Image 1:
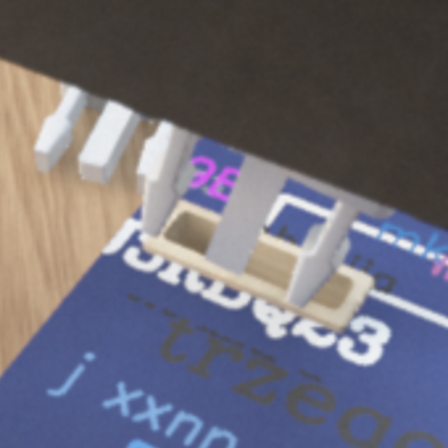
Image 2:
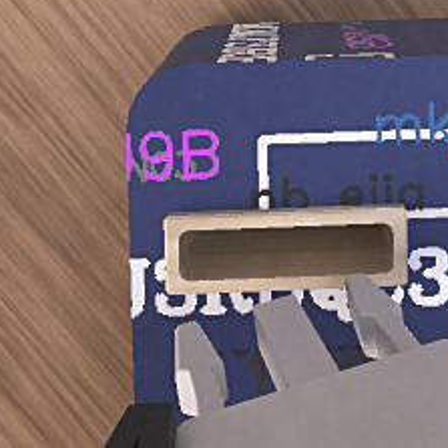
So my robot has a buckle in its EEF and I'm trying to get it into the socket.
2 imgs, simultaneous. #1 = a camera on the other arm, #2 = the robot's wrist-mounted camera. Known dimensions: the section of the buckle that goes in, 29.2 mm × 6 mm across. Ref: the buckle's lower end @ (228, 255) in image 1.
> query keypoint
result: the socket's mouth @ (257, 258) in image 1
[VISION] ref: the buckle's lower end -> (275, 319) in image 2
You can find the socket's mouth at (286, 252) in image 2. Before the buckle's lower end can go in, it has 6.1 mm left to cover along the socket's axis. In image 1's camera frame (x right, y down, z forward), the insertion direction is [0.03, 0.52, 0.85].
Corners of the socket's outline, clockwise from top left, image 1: (182, 208), (358, 280), (337, 312), (159, 237)
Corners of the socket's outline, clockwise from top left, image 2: (178, 230), (393, 222), (394, 273), (179, 281)
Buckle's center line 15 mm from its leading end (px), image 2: (304, 375)
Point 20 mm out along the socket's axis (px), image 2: (285, 316)
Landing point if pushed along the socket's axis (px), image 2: (276, 300)
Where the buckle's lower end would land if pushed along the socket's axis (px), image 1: (226, 283)
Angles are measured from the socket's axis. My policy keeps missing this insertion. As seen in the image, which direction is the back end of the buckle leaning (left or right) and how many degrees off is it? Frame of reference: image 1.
Right, 13 degrees
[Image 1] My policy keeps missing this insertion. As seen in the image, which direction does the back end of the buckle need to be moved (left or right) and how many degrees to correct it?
Left, 13 degrees
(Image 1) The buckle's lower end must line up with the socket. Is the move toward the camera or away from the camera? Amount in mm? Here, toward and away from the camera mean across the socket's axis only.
5 mm away
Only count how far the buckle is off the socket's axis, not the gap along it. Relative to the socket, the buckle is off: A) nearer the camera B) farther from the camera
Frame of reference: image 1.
A
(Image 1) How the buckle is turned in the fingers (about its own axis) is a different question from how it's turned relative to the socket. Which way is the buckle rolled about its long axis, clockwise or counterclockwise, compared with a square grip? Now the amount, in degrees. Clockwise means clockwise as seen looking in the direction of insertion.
8° counterclockwise
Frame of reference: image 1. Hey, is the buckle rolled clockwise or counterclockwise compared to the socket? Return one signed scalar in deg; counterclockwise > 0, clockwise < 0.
8
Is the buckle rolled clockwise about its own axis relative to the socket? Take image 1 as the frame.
No
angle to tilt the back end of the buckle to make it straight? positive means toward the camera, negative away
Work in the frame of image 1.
-6°
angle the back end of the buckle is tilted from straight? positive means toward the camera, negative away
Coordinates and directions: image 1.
+6°
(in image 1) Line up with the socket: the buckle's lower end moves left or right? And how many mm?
4 mm right
